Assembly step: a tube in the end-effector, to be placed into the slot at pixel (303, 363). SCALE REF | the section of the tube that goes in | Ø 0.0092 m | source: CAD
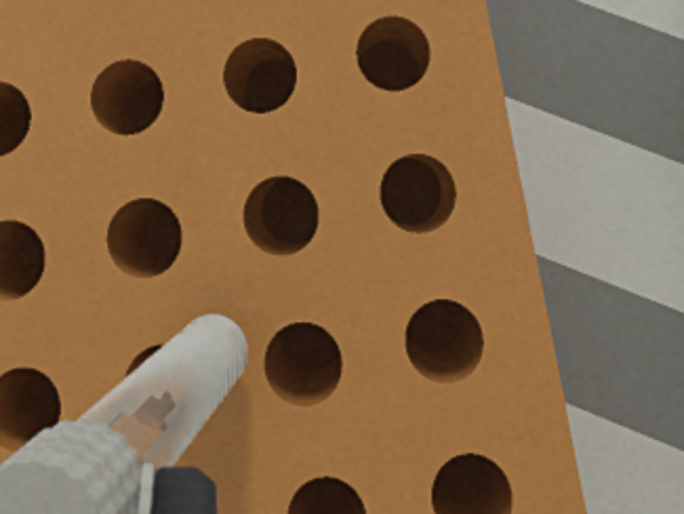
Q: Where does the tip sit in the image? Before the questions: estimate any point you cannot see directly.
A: x=213, y=351
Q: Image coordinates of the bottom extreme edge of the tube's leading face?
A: x=213, y=385
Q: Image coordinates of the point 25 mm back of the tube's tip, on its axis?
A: x=179, y=387
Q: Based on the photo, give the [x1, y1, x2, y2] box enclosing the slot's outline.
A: [264, 321, 342, 406]
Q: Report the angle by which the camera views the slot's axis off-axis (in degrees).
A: 7
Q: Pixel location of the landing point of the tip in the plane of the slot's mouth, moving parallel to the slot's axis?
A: x=216, y=347
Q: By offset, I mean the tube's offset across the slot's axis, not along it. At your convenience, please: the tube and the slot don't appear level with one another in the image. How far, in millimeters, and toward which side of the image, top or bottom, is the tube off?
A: Toward the top, 1.9 mm
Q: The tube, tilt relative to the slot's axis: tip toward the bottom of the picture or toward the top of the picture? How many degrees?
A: 3° up
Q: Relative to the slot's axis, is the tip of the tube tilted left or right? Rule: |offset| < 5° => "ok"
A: ok
